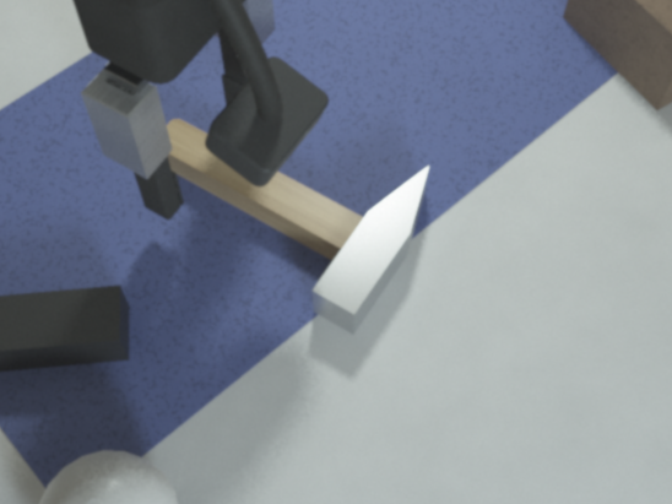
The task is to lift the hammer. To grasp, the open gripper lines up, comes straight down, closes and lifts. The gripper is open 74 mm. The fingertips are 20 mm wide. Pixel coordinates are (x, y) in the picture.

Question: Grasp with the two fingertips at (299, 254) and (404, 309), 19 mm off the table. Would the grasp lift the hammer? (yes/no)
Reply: yes
